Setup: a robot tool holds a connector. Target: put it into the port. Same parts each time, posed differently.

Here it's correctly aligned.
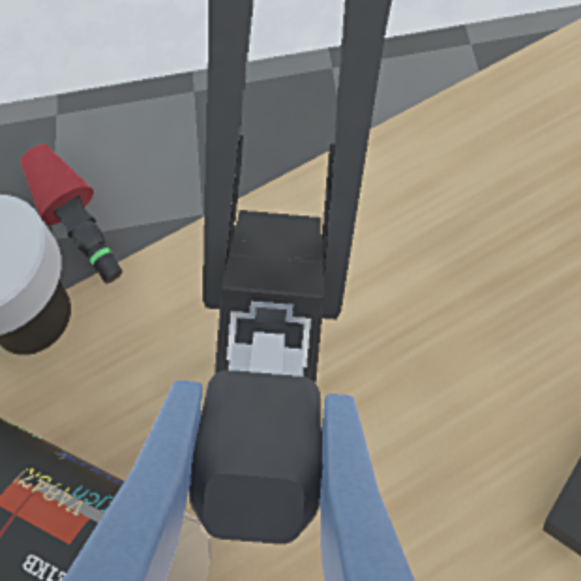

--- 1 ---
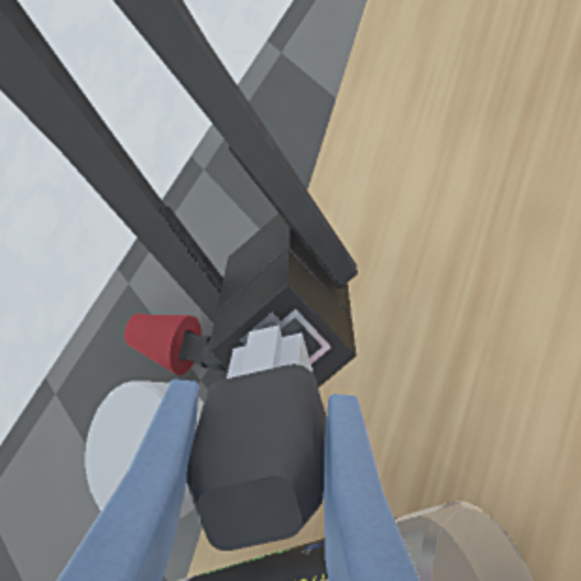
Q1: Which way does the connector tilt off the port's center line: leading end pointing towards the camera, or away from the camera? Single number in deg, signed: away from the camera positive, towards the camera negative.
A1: -2
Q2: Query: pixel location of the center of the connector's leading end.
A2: [273, 358]

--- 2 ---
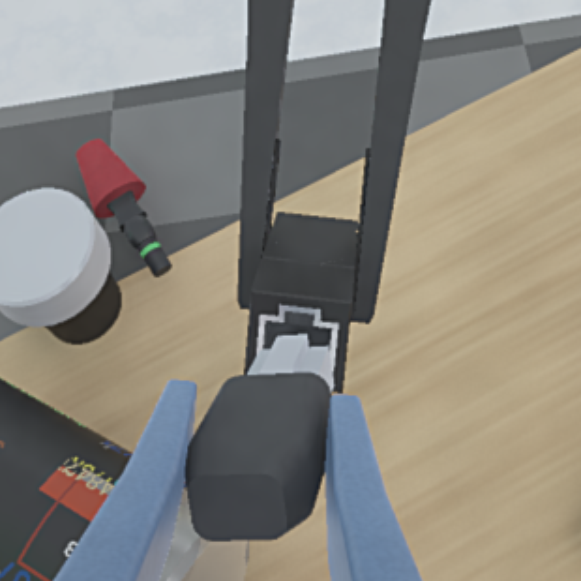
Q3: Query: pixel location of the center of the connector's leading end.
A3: [297, 366]

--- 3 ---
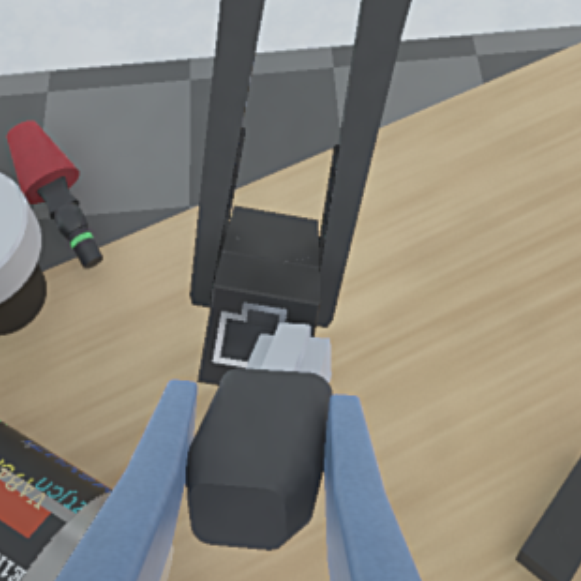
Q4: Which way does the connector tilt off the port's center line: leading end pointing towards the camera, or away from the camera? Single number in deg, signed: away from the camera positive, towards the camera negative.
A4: -6
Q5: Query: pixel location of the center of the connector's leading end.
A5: [296, 354]

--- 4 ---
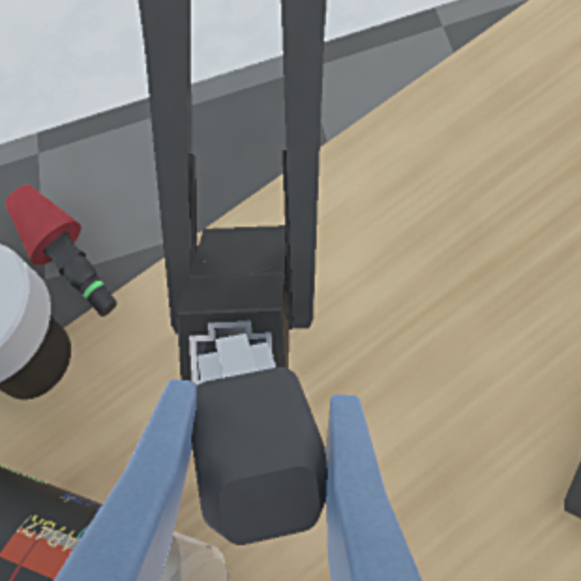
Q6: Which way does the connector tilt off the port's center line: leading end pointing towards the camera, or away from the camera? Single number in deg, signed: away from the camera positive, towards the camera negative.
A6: +3
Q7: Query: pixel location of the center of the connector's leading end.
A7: [234, 367]

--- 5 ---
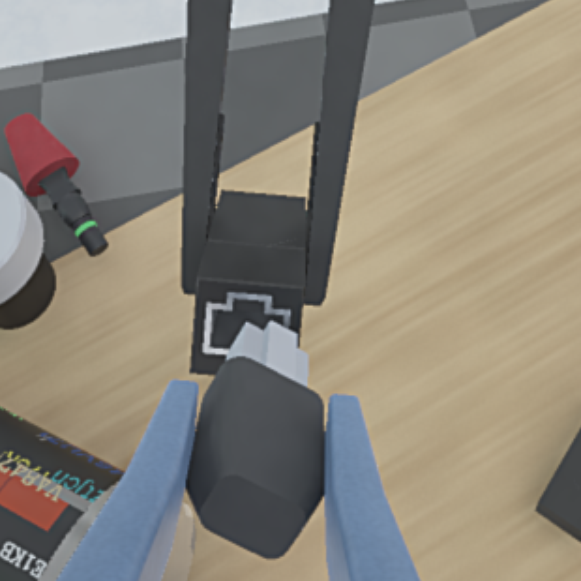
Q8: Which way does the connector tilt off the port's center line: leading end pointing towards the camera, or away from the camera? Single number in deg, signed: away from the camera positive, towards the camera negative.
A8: -2
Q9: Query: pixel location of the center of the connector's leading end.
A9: [267, 353]

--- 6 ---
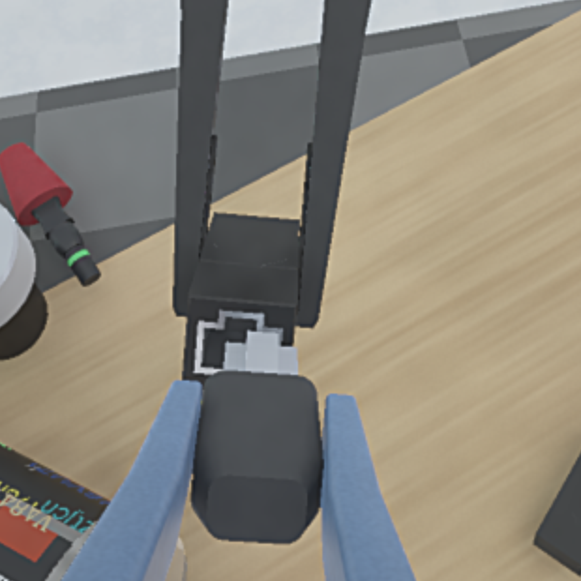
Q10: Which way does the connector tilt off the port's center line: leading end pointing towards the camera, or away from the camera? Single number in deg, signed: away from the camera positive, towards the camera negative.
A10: 0
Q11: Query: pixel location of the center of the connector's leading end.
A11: [259, 363]

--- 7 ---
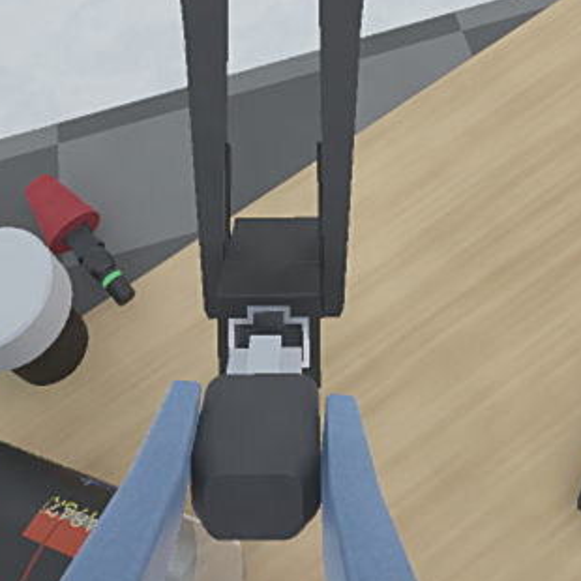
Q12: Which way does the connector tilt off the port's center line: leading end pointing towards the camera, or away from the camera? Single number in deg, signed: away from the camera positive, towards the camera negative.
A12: 0
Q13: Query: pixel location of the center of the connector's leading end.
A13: [266, 366]
